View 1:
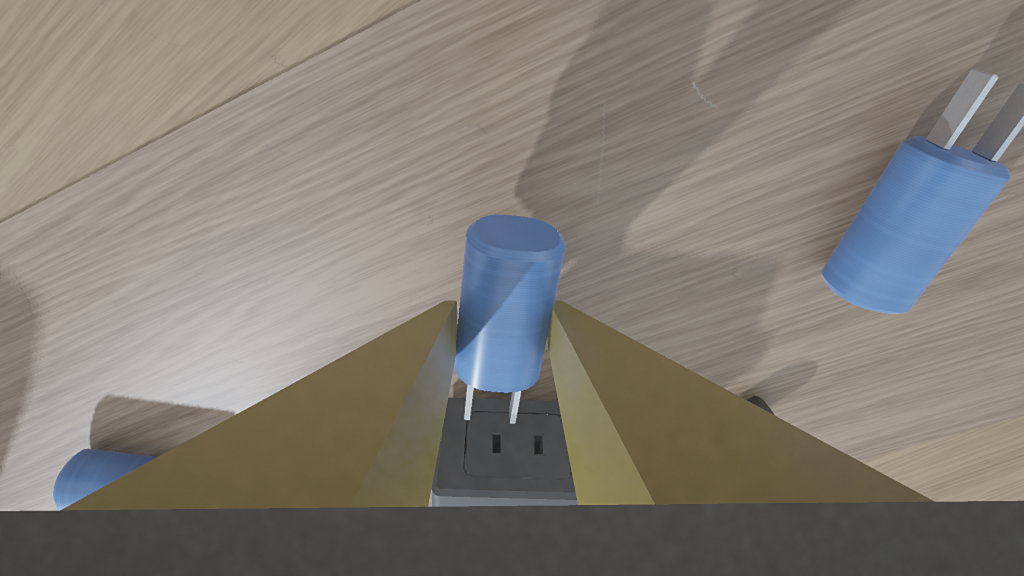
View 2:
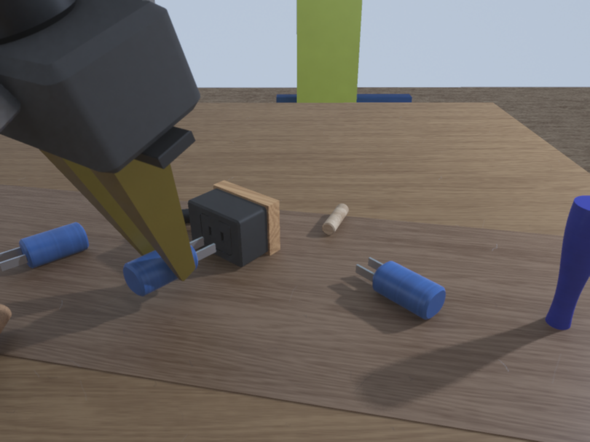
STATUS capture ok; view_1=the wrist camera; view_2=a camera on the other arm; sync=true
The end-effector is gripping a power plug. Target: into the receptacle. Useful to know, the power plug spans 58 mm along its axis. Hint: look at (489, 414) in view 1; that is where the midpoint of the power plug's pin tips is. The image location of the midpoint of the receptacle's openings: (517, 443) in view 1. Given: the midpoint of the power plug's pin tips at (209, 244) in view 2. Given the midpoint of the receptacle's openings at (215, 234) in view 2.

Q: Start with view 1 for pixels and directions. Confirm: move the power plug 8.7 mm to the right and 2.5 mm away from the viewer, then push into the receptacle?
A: Not yet. Tilt the power plug's back end 4° to the left, pivoting on its tip. Then make that move, and push it straight in.
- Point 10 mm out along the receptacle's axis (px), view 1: (520, 419)
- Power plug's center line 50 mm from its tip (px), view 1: (512, 262)
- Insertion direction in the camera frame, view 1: [-0.06, 0.84, 0.54]
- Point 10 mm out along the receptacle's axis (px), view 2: (205, 239)
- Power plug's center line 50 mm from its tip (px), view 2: (143, 275)
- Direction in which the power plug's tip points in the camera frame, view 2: [0.68, -0.35, 0.64]
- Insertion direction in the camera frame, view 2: [0.64, -0.37, 0.68]
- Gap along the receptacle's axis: 13.8 mm
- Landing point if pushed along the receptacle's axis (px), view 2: (224, 236)
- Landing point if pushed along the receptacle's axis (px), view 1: (487, 447)
